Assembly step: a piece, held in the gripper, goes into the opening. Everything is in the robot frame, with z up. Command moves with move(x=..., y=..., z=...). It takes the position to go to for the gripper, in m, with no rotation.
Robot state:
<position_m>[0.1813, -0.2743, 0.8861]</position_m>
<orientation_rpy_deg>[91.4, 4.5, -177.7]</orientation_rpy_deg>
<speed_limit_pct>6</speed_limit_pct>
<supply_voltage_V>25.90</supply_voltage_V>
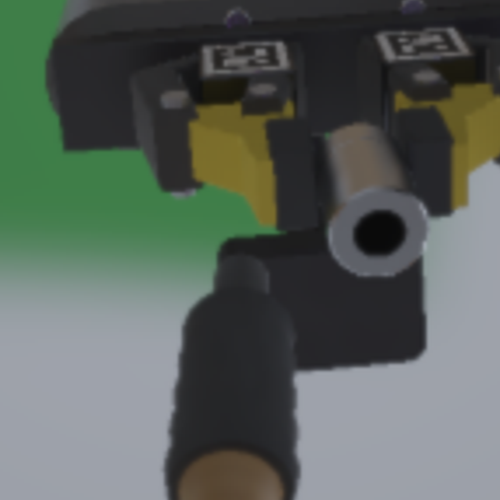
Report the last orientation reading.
[91.4, 4.5, -177.7]
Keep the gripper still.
move(x=0.1813, y=-0.2743, z=0.8861)
